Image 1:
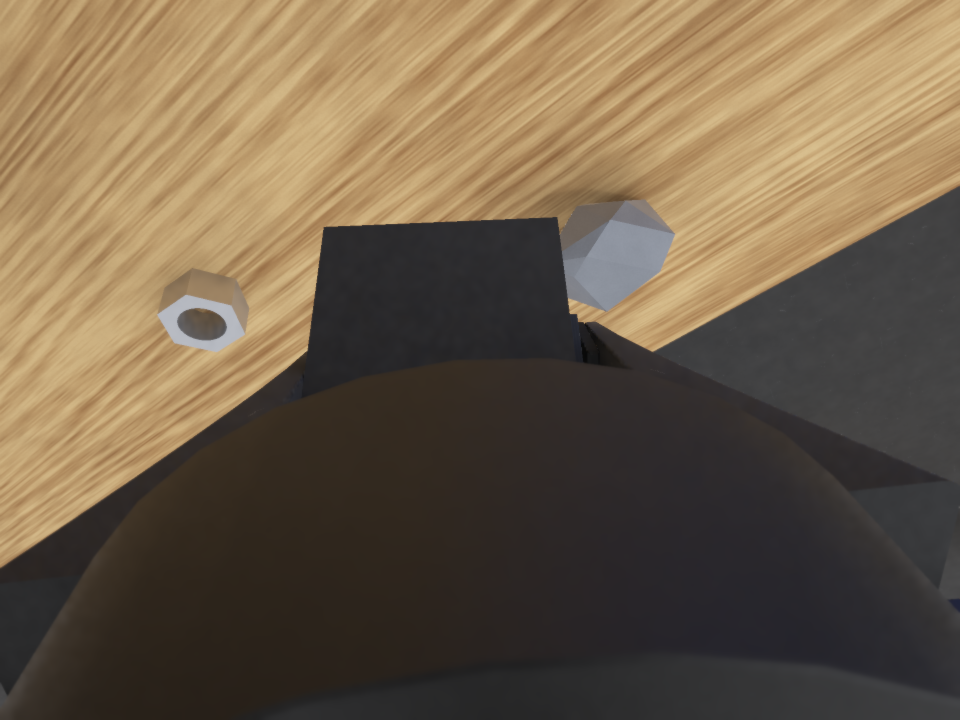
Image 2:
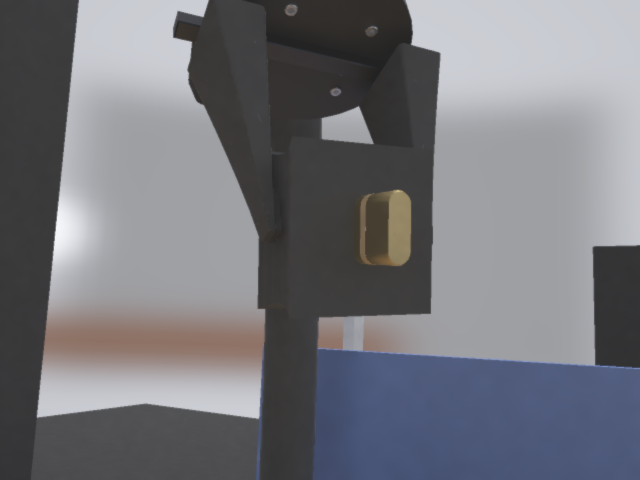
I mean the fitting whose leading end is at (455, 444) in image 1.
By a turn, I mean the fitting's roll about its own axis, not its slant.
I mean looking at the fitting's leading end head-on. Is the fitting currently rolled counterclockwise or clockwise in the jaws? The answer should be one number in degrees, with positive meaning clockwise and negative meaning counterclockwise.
-4.2

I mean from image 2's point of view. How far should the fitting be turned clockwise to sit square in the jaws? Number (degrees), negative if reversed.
4.2

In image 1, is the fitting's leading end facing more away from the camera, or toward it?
Away

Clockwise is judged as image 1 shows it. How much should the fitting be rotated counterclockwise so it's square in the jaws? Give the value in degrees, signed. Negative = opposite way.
4.2
